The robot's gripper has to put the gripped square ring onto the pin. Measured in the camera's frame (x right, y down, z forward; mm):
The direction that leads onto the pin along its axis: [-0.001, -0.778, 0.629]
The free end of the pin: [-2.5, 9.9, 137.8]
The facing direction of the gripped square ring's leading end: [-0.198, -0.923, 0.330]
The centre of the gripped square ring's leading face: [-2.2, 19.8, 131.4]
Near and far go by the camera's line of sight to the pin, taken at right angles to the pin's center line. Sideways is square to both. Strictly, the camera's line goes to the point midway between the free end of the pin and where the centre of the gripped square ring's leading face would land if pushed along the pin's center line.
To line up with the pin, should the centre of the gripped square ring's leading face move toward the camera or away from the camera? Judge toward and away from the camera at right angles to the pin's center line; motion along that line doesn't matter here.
Toward
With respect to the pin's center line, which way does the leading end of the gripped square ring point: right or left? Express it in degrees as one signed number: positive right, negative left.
-12
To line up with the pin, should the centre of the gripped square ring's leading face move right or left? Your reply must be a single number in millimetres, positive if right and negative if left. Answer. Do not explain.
-0.3
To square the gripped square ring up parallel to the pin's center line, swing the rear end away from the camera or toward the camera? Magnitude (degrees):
Toward, 19°
